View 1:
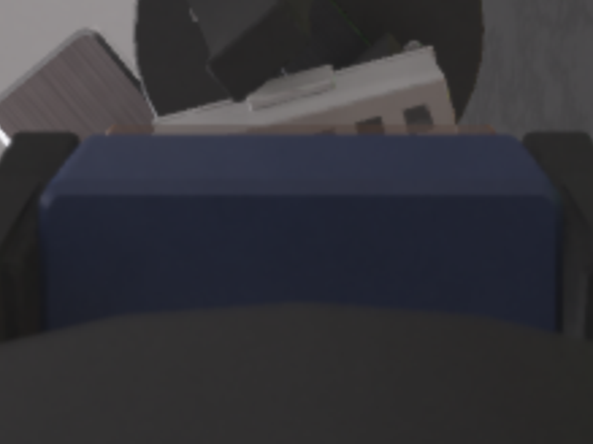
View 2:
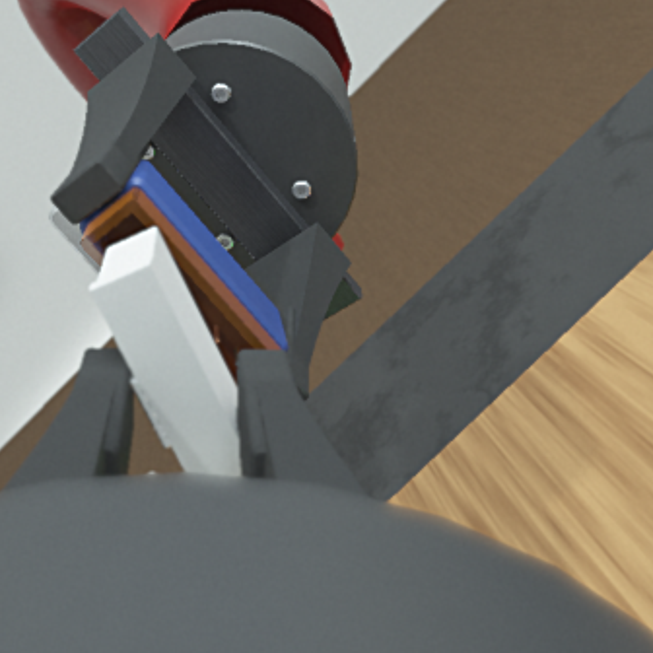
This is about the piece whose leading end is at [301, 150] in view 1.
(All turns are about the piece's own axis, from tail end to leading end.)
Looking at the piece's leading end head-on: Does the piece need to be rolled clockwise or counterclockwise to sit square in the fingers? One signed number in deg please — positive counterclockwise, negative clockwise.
25.7
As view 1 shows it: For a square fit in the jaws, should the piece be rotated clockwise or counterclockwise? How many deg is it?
25.7° counterclockwise
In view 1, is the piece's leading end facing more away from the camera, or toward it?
toward
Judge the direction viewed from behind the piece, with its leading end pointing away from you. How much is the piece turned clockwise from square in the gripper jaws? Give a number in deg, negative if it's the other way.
-25.7
